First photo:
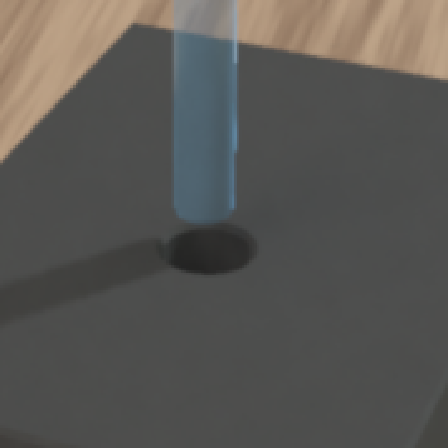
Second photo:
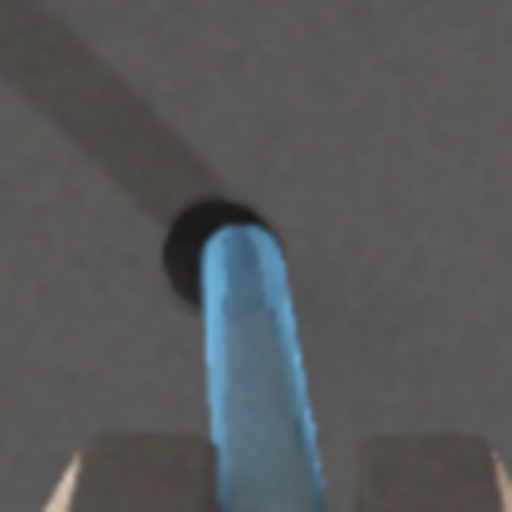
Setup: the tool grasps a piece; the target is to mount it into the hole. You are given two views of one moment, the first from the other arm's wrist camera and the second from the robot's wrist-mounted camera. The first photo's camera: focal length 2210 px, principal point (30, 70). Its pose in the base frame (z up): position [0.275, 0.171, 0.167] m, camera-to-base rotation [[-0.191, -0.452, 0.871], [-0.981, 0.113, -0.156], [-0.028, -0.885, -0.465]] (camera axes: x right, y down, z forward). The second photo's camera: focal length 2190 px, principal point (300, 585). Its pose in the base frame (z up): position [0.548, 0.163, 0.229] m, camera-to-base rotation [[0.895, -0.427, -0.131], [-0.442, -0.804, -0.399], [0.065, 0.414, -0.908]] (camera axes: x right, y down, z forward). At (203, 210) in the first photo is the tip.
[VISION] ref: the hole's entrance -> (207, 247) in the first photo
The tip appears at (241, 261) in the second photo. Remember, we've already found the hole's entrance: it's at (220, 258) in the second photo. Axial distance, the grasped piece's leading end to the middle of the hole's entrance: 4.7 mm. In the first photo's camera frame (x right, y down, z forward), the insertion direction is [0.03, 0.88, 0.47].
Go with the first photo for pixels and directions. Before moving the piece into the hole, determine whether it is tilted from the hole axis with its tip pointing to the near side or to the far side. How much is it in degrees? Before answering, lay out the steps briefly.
Tip at (203, 210)
30 mm back along its center line: (204, 16)
If it were straight, that would be at (205, 16)
The difference has a component of 0.7 px to the near side
At about 3.36 px/mm, that's 0.7 / 3.36 = 0.2 mm
Its back end leans asin(0.2 / 30) = 0° that way
Answer: 0°

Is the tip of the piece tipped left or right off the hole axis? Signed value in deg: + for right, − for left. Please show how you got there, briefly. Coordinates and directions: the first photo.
Tip at (203, 210)
30 mm back along its center line: (204, 16)
If it were straight, that would be at (205, 16)
The difference has a component of 0.6 px left
At about 7.62 px/mm, that's 0.6 / 7.62 = 0.1 mm
Its back end leans asin(0.1 / 30) = 0° that way
Answer: 0

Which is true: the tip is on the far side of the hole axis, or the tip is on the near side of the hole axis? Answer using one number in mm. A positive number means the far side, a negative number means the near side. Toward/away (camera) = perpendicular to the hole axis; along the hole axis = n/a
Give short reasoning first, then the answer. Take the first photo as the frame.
The first photo: tip at (203, 210), hole at (207, 247)
The second photo: tip at (241, 261), hole at (220, 258)
Let g be the gap along the axis, d the offset away from the first photo's camera, and s the offset to the right in the first photo
s ≈ -0.5 mm
In the first photo it looks 5.1 mm out along the axis: 0.84 g + 0.54 d = 5.1
In the second photo it looks 2.2 mm across the axis (right is positive): 1.0 d + 0.1 s = 2.2
Solving: g = 4.6 mm, d = 2.2 mm
Answer: 2.2
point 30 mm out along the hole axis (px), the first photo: (209, 55)
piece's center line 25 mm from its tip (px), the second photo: (250, 336)
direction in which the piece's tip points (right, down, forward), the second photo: [-0.06, -0.41, 0.91]
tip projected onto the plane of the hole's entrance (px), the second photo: (239, 249)
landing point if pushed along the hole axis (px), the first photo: (203, 238)
